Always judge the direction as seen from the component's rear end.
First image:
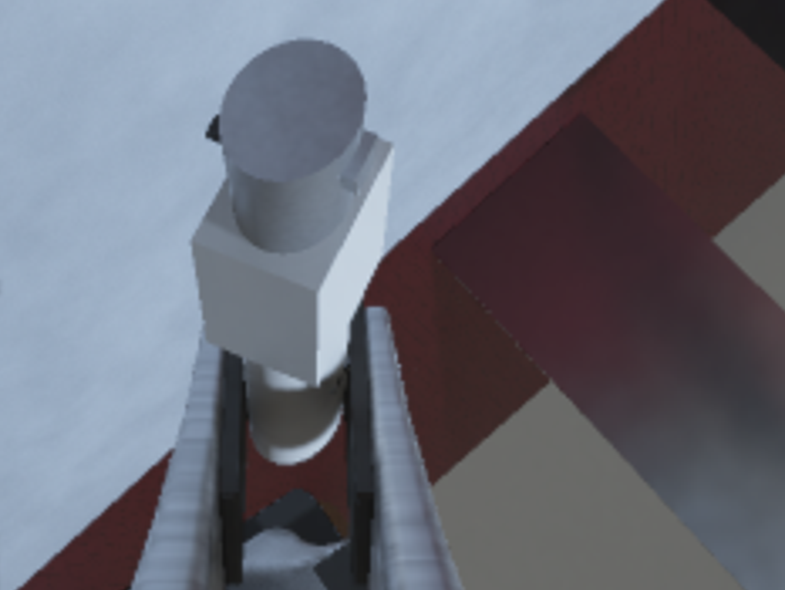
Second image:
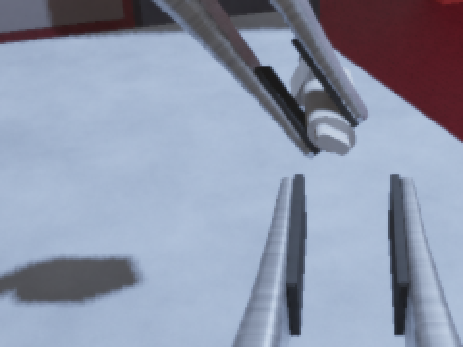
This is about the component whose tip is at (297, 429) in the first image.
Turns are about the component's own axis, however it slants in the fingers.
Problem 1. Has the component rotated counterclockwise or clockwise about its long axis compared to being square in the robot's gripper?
clockwise

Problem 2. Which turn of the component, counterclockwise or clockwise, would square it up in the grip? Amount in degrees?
25 degrees counterclockwise

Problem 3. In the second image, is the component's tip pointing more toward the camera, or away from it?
toward
